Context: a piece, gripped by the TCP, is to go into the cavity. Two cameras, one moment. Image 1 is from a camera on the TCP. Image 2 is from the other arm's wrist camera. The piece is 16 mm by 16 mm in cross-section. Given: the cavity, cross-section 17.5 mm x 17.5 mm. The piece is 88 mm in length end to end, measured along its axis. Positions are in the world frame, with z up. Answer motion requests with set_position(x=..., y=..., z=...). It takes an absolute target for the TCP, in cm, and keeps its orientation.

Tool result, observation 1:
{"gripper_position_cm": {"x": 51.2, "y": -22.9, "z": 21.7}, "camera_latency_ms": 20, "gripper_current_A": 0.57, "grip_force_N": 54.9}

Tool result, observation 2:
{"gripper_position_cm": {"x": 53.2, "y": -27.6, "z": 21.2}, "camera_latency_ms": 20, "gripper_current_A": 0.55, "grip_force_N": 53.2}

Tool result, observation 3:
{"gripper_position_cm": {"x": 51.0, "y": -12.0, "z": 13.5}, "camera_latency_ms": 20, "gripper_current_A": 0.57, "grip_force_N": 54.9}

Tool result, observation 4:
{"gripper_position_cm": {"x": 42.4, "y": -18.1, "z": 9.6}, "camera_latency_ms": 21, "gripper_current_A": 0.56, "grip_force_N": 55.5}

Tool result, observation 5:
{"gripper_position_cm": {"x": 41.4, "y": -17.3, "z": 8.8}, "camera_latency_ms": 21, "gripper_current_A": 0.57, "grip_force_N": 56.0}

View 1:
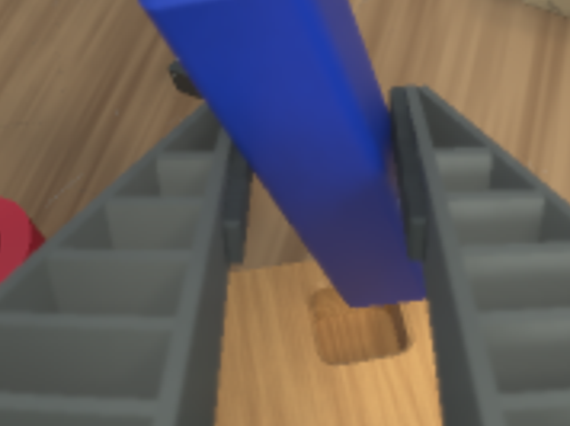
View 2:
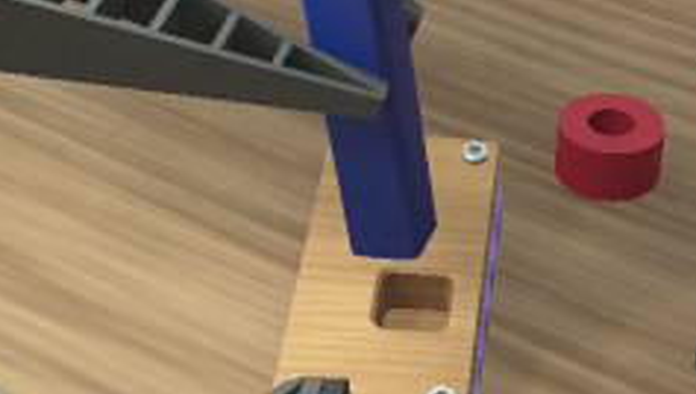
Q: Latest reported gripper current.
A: 0.57 A

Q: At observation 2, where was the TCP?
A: {"x": 53.2, "y": -27.6, "z": 21.2}
